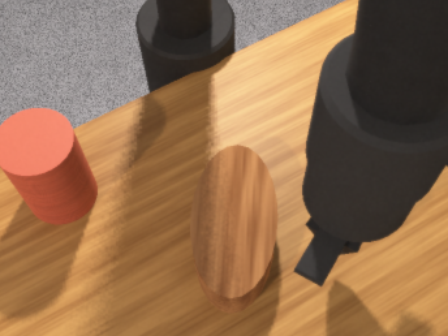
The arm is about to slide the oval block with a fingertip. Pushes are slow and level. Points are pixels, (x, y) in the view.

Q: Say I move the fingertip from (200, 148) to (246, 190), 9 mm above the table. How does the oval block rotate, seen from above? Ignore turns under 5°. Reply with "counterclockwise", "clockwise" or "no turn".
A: clockwise
